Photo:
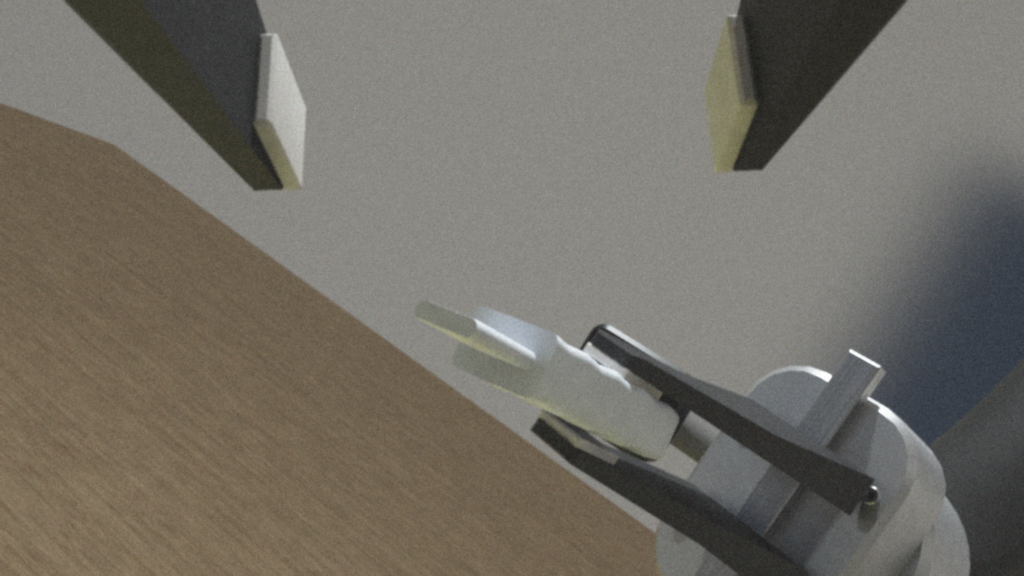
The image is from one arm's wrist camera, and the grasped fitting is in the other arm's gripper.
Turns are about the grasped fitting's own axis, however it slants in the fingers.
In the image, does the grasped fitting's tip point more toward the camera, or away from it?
toward
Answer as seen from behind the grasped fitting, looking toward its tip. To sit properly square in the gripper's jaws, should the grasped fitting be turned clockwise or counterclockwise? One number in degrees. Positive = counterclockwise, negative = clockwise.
12
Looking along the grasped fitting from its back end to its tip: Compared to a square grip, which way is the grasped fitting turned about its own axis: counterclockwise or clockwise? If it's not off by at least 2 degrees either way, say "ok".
clockwise
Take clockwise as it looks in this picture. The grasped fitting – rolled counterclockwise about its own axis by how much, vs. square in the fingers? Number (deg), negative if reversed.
12
